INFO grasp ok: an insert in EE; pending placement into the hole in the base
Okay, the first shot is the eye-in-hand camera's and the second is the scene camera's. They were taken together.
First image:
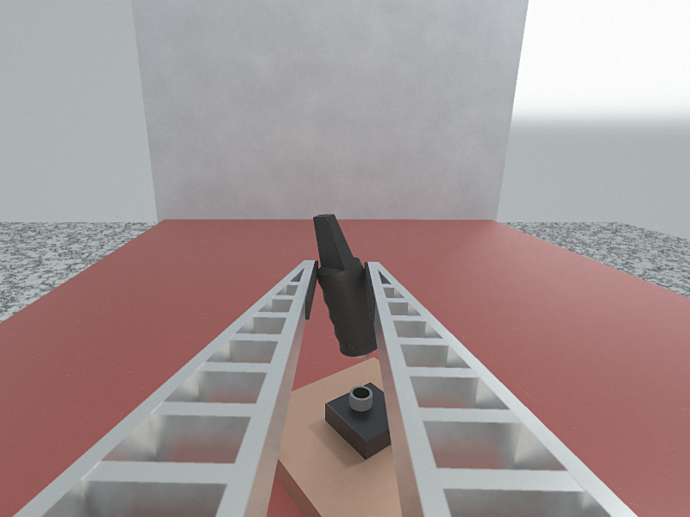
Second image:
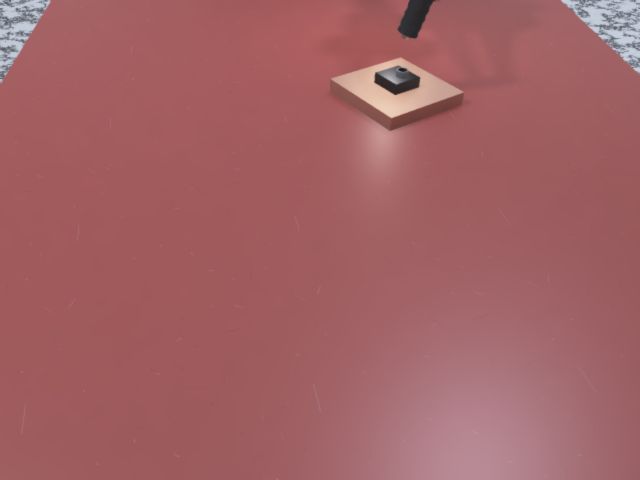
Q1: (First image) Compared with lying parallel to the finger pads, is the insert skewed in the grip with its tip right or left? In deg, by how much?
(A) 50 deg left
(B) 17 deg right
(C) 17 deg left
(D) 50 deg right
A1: B
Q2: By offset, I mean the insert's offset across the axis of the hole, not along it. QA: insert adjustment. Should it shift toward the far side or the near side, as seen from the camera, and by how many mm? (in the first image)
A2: Far side, 8.6 mm
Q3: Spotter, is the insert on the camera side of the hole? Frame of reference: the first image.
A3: Yes
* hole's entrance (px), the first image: (361, 392)
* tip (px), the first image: (364, 353)
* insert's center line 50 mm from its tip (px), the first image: (333, 248)
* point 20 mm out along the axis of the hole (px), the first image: (362, 356)
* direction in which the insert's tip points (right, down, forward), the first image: [0.27, 0.92, 0.28]
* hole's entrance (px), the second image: (402, 69)
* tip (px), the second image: (405, 38)
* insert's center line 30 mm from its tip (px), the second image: (418, 6)
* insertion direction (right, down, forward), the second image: [-0.03, 0.76, 0.65]
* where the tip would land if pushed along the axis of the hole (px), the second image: (402, 65)
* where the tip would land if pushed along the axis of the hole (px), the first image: (361, 404)
